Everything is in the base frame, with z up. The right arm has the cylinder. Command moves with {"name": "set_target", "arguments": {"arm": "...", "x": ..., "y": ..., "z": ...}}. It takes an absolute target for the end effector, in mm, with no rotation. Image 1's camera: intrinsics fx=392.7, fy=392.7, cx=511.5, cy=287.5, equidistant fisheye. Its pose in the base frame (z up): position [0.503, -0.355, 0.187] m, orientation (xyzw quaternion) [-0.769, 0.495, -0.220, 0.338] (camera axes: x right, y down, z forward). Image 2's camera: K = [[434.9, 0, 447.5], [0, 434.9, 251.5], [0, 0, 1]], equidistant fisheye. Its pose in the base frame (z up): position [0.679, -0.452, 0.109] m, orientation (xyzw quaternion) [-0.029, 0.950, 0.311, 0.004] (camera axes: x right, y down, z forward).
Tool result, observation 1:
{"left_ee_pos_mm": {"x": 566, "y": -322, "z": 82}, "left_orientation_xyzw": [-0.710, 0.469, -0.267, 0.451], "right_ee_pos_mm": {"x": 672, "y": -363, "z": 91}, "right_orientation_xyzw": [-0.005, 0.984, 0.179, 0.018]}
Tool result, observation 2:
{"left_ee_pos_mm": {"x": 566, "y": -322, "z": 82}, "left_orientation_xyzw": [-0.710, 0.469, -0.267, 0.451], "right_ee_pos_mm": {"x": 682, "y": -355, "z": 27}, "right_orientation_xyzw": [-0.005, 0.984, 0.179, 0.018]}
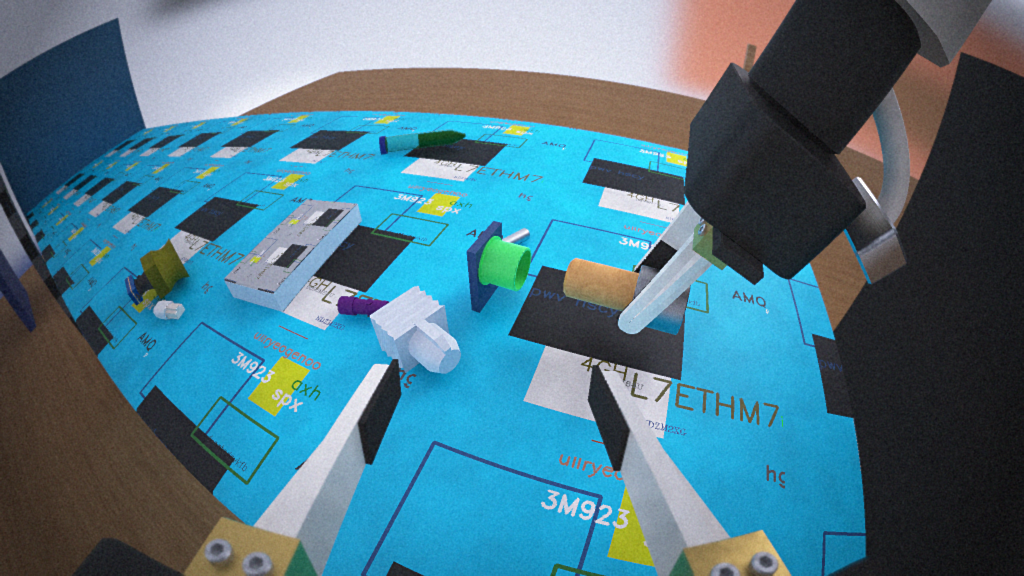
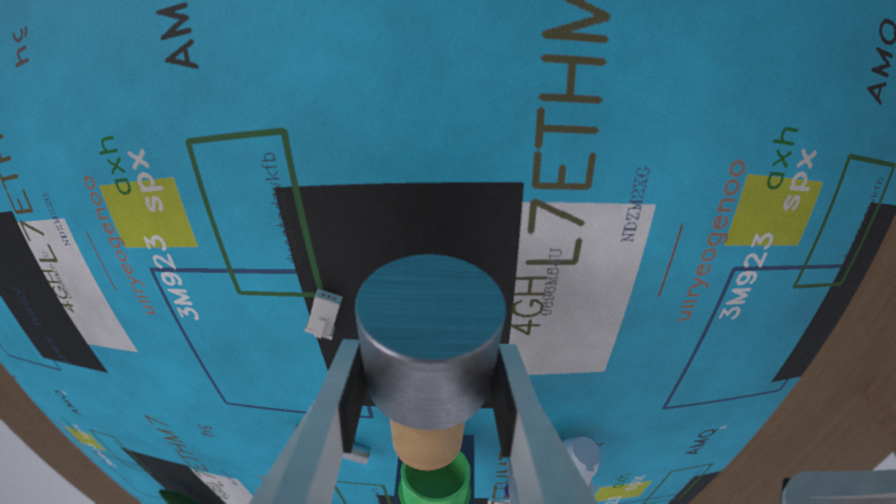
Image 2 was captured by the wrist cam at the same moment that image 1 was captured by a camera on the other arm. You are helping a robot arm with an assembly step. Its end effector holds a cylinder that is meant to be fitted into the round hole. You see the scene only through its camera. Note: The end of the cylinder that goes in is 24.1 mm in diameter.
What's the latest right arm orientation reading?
[-0.005, 0.984, 0.179, 0.018]

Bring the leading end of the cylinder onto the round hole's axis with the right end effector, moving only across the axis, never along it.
{"name": "set_target", "arguments": {"arm": "right", "x": 678, "y": -355, "z": 25}}

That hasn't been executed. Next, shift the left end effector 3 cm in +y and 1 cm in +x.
{"name": "set_target", "arguments": {"arm": "left", "x": 576, "y": -292, "z": 82}}
